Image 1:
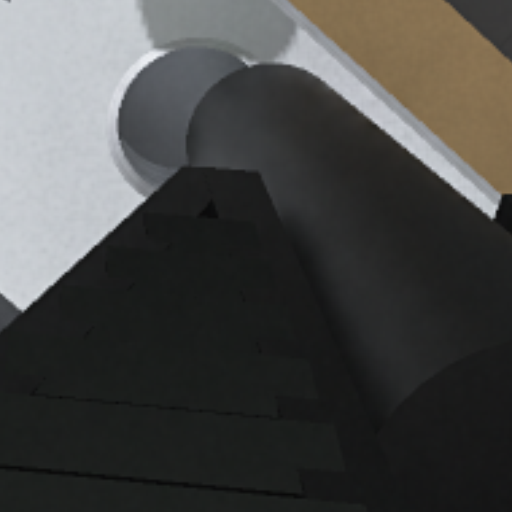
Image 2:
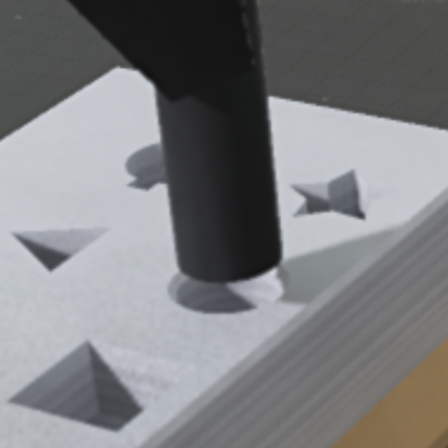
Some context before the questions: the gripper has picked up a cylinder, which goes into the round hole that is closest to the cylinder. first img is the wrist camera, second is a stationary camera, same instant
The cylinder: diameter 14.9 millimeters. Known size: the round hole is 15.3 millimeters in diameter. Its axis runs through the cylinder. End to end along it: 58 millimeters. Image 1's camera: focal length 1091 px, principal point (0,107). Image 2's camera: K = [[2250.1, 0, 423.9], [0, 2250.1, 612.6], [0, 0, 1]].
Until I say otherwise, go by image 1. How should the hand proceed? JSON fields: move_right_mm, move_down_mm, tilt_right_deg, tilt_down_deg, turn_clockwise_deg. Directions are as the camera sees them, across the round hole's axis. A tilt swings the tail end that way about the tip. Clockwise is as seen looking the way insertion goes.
{"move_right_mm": -5.6, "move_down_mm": 0.2, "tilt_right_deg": 0, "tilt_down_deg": 0, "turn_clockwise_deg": 0}
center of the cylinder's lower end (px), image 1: (268,143)
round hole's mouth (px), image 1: (196,126)
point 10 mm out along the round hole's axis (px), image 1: (210,152)
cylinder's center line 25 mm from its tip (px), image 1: (336,234)
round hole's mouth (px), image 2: (228,283)
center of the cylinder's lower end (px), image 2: (230,257)
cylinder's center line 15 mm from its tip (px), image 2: (218,158)
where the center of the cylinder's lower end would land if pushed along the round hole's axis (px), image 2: (235,302)
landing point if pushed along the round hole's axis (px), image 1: (254,125)
